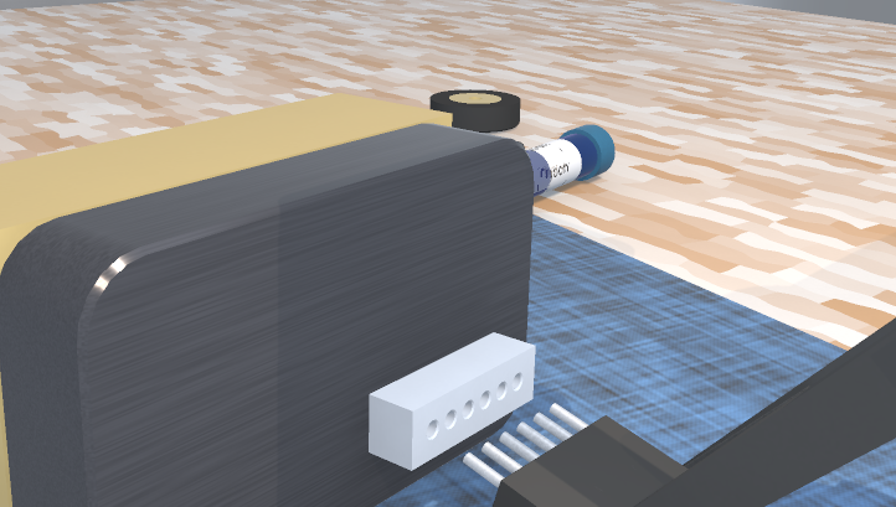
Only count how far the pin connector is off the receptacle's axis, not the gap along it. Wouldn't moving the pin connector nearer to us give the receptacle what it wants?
Yes

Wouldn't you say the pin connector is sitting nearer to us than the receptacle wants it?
No

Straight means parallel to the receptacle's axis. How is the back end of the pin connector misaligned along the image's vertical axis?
Tilted down

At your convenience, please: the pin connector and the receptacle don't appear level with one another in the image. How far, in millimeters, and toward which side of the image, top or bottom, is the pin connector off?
Toward the bottom, 2 mm

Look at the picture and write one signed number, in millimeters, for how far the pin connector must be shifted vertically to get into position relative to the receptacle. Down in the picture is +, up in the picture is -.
-2 mm

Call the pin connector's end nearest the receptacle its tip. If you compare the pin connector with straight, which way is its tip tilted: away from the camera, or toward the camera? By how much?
Toward the camera, 7 degrees
